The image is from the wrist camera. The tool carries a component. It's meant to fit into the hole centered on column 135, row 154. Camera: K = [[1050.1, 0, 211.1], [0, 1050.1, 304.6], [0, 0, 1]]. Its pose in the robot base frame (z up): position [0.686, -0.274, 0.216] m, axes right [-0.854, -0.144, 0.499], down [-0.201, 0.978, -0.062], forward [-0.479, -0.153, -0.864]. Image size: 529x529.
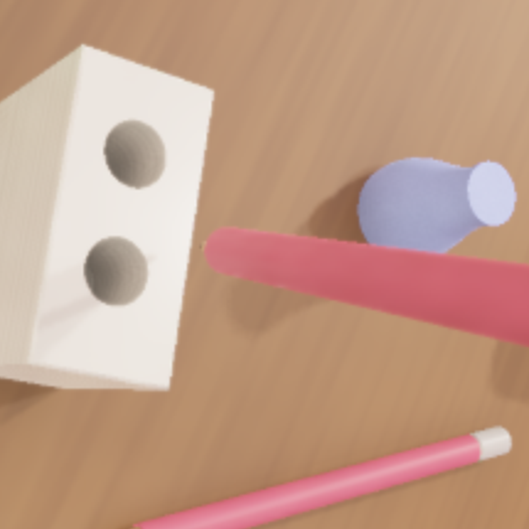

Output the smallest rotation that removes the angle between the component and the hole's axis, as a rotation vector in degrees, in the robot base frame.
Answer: [12, -7, 0]

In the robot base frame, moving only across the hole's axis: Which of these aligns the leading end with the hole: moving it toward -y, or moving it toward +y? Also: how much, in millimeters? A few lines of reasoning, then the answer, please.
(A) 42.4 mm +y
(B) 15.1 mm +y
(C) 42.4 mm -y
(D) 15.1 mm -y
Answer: Move toward the bottom of the picture ≈ -18.8 mm, along [-0.50, 0.87, 0.00]
Move away from the viewer ≈ -2.6 mm, along [-0.87, -0.50, 0.00]
y: -18.8 × 0.87 + -2.6 × -0.5 = -15.1 mm
Answer: D

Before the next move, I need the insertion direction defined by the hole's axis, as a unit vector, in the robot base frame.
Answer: [0.00, 0.00, -1.00]

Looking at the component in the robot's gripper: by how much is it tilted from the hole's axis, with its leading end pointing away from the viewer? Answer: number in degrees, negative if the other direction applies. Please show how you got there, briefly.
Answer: Leading end at (202, 246)
50 mm back along its center line: (335, 270)
If it were straight, that would be at (388, 204)
The difference has a component of 63.2 px toward the viewer
At about 6.07 px/mm, that's 63.2 / 6.07 = 10.4 mm
Its tail end leans asin(10.4 / 50) = 12° that way, so its leading end points away from the viewer
Answer: 12

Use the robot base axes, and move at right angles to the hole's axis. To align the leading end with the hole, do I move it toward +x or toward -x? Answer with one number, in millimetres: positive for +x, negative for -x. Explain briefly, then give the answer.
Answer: Move toward the bottom of the picture ≈ -18.8 mm, along [-0.50, 0.87, 0.00]
Move away from the viewer ≈ -2.6 mm, along [-0.87, -0.50, 0.00]
x: -18.8 × -0.5 + -2.6 × -0.87 = 11.7 mm
Answer: 11.7

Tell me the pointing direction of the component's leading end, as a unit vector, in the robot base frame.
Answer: [-0.12, -0.20, -0.97]

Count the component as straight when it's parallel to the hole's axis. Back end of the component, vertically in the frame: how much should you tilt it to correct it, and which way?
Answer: 7°, up

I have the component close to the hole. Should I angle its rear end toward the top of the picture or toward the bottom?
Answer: Top

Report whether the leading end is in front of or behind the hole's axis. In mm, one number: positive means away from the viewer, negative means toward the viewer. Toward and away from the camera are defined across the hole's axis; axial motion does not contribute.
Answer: 2.6

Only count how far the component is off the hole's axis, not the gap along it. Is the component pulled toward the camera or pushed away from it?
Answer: pushed
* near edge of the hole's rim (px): (105, 162)
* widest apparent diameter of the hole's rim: 71 px
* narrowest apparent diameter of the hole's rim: 61 px
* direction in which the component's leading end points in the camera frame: [-0.35, -0.11, 0.93]
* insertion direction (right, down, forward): [-0.50, 0.06, 0.86]
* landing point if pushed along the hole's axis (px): (180, 251)
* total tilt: 14°
